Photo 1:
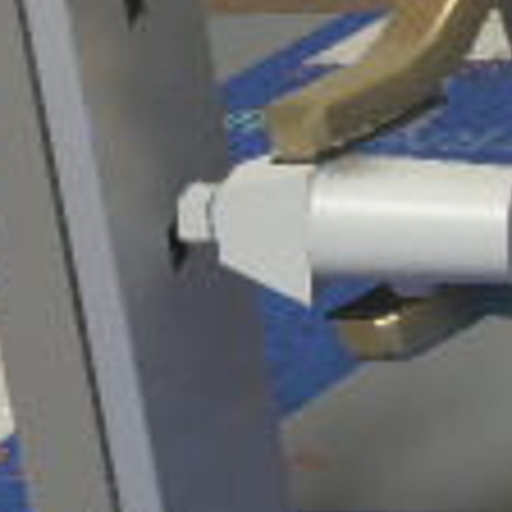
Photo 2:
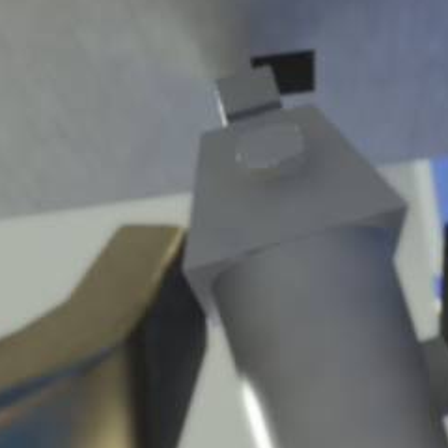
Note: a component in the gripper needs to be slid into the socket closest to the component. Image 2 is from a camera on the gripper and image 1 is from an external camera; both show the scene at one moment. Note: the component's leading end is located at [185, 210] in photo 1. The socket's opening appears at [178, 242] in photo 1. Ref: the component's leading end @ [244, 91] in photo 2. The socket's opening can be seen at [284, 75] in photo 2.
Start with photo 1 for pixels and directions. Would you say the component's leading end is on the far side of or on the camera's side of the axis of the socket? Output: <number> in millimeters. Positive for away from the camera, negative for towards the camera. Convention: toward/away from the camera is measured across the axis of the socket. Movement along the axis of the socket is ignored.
-0.5
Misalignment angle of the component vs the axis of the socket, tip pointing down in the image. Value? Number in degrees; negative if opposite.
-8.0
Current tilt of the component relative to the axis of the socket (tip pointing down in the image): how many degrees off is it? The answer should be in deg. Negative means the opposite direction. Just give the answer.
-8.0
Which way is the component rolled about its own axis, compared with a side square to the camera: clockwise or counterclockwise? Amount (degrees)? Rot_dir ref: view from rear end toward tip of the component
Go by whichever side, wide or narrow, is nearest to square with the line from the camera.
Can't tell exactly from this view: somewhere between 13.0° clockwise and 24.0° counterclockwise. A closer look or another angle would help.
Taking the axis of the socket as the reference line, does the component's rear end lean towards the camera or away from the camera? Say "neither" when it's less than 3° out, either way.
neither
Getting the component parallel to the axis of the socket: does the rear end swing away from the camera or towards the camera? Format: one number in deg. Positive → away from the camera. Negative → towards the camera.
-2.3
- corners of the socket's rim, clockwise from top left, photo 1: [182, 212], [190, 253], [174, 272], [166, 230]
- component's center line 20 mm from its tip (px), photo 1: [328, 217]
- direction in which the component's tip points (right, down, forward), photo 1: [-1.00, -0.04, 0.06]
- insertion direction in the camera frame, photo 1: [-0.99, 0.10, 0.11]
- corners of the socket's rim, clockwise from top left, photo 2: [251, 58], [313, 49], [314, 91], [257, 98]
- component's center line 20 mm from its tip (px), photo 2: [301, 276]
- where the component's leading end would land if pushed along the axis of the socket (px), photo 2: [242, 77]
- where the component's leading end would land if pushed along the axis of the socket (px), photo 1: [174, 211]
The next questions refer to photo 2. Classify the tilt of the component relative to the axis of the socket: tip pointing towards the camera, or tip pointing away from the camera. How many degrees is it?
0.0°
